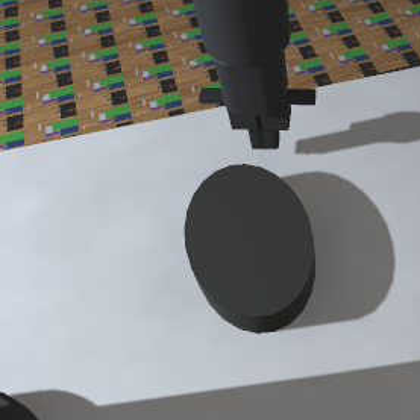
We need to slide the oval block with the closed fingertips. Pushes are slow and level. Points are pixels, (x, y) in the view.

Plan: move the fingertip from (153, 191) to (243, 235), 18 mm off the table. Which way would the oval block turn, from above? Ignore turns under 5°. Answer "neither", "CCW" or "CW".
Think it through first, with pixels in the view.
In the view, it goes mostly right.
The center of mass is at (250, 242). Projected to the push's height, it's at (249, 237).
The push's line passes through the center of mass.
Pushing right, through the center of mass, slides it with almost no turn.
Answer: neither
